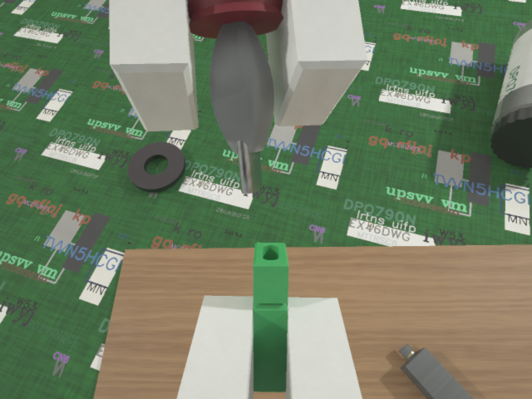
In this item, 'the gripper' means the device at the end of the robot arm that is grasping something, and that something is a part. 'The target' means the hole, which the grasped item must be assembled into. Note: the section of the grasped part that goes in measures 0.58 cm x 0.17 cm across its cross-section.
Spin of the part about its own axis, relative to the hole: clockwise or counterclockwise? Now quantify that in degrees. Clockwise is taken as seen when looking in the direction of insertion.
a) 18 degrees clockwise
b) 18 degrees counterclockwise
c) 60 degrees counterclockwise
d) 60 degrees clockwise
a
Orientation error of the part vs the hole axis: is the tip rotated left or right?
Right
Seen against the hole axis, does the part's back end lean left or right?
Left
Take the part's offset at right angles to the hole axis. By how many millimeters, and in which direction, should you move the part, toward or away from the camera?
4 mm away from the camera
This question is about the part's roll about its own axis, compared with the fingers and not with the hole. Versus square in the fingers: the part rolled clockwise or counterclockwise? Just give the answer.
Clockwise
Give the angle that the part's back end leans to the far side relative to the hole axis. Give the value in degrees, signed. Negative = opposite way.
2
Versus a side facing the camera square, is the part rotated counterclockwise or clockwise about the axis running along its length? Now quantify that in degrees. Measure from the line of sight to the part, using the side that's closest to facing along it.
21 degrees clockwise
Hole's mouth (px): [270, 251]
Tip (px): [252, 190]
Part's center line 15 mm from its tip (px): [242, 83]
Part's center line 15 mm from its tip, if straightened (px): [252, 82]
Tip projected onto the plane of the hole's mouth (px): [252, 261]
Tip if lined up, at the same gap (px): [271, 185]
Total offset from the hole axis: 0.005 m
